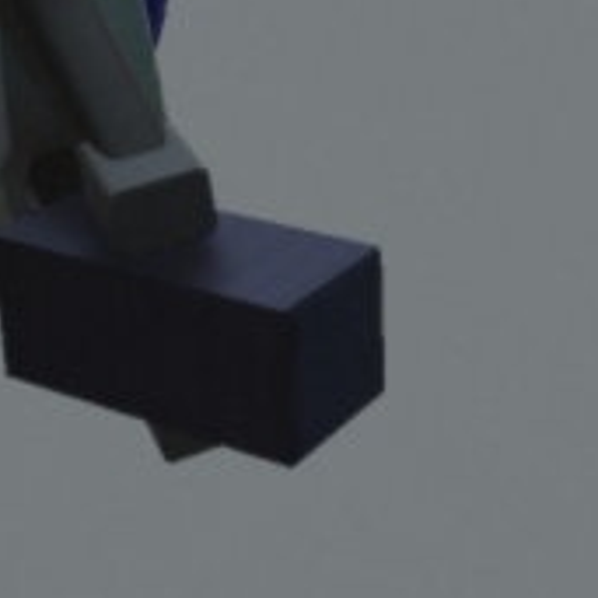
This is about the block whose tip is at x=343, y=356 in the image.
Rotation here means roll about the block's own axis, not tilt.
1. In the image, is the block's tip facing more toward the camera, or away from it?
Toward

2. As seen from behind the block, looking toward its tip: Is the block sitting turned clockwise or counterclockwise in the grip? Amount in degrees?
9° counterclockwise
